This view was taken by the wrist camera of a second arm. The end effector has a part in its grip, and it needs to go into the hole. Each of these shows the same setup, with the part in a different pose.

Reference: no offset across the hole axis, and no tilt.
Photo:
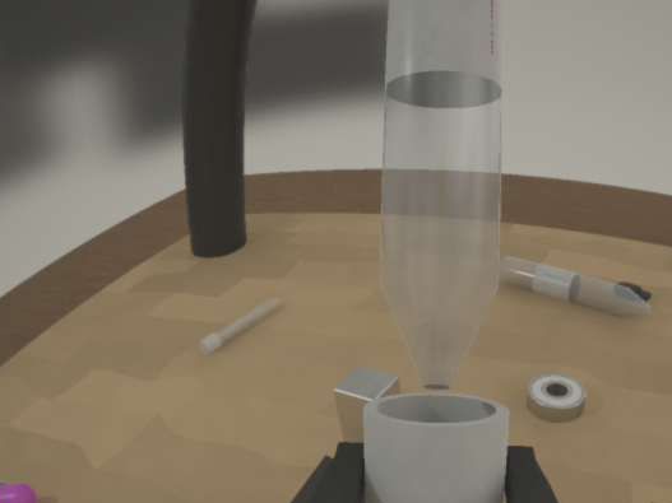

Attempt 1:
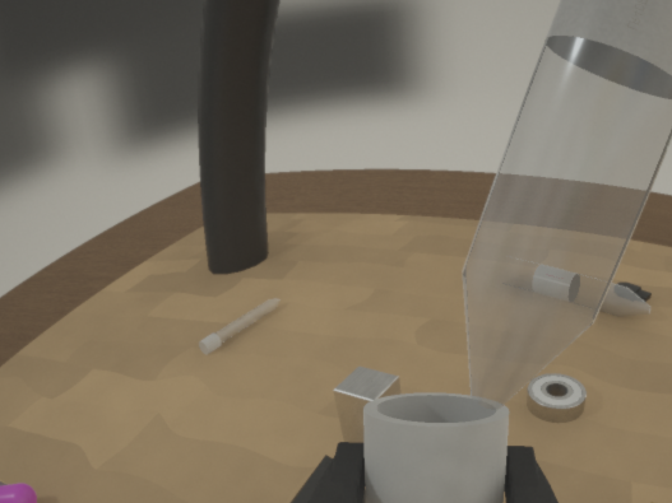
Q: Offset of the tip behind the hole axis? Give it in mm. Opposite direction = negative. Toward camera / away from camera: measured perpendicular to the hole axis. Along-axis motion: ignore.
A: -14.7
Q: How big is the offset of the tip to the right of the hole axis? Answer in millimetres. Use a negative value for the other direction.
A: 10.0
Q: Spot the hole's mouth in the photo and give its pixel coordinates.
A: (436, 407)
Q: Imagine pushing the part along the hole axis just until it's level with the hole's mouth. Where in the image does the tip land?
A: (484, 426)
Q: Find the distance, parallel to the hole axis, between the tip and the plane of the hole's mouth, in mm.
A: 5.1 mm

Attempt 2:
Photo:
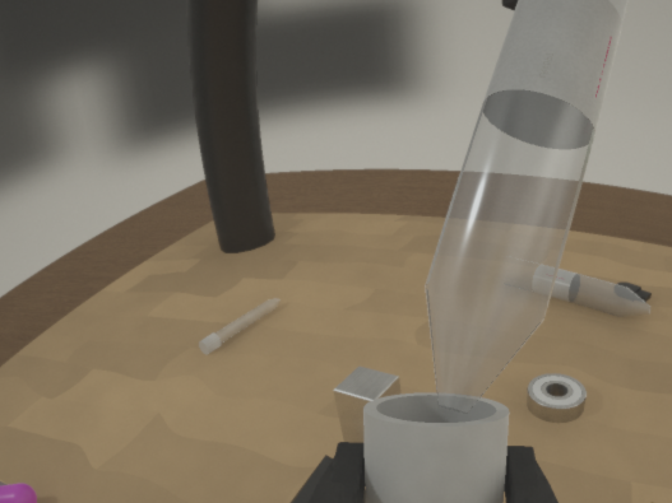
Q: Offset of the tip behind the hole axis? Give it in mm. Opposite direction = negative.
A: -9.7
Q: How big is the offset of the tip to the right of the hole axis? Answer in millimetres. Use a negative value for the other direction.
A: 3.4
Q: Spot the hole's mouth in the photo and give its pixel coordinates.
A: (436, 407)
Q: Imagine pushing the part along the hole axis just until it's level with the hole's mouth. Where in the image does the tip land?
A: (452, 419)
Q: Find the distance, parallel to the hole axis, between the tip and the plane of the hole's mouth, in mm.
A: 2.1 mm

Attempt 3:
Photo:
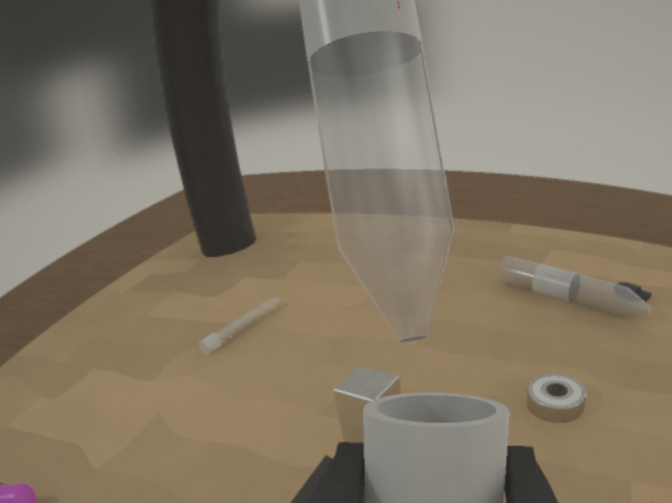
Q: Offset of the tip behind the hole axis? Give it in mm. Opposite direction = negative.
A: 2.0
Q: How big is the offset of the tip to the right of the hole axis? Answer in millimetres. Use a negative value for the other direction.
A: -5.3
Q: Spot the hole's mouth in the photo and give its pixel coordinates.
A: (436, 407)
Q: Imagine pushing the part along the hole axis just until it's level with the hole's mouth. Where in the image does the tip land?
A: (412, 405)
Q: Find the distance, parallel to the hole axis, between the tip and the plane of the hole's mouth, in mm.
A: 14.7 mm

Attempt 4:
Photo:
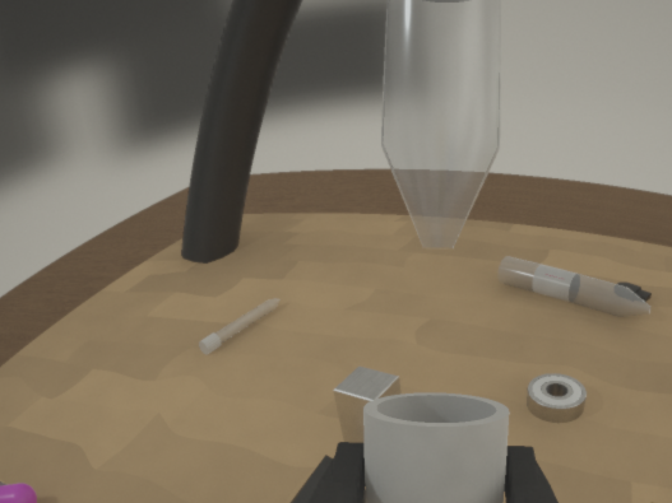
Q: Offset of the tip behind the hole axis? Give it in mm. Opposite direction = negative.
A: -0.4
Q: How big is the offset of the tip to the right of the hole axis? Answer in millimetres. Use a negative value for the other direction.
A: -0.4
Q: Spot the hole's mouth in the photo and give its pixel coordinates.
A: (436, 407)
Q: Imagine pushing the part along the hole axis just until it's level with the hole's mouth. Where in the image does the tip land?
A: (434, 407)
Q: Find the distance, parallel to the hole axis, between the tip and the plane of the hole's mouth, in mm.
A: 34.2 mm

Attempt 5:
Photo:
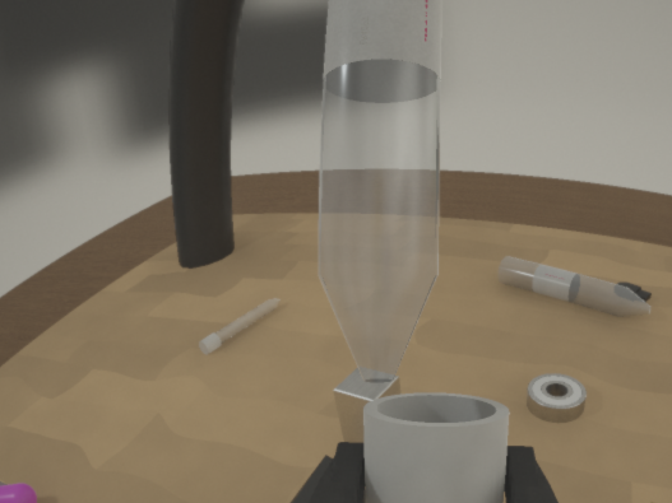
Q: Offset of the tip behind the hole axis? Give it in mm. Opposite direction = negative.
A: -3.1
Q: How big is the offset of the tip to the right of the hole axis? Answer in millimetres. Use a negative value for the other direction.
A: -12.4
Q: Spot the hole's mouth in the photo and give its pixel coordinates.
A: (436, 407)
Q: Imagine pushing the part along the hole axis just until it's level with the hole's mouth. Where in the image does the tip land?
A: (378, 410)
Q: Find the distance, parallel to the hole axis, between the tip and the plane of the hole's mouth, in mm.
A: 6.4 mm

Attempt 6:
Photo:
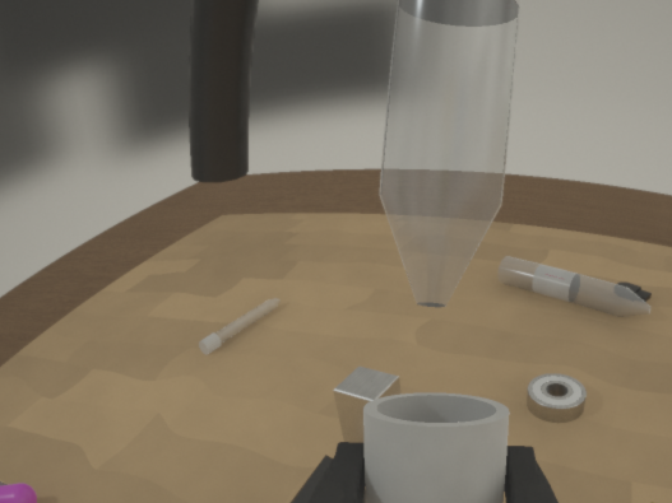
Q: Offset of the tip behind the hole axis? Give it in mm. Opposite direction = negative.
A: -1.4
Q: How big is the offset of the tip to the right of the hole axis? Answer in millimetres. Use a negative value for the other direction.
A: -1.5
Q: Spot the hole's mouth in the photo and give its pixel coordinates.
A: (436, 407)
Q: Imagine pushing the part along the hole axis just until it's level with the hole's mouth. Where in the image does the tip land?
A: (429, 408)
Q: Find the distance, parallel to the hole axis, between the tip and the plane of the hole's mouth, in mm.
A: 22.3 mm

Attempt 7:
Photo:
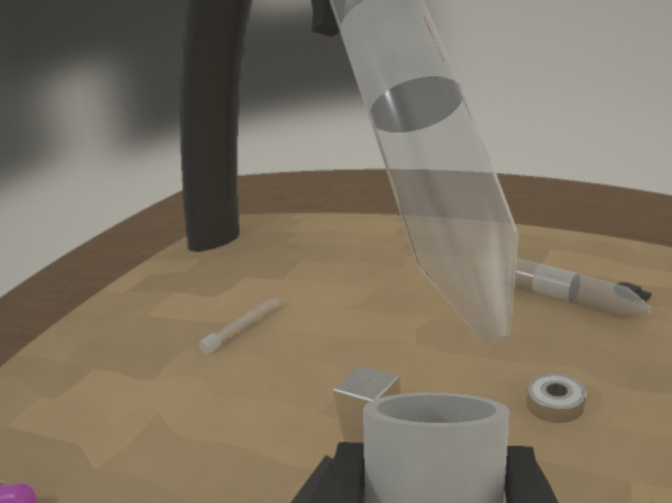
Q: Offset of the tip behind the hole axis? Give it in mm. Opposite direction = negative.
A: 8.0
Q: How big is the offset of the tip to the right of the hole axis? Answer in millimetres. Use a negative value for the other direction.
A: 12.8
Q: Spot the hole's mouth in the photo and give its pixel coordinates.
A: (436, 407)
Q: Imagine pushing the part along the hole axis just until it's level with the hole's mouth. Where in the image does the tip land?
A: (494, 401)
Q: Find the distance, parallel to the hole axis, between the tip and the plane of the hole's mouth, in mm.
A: 14.4 mm
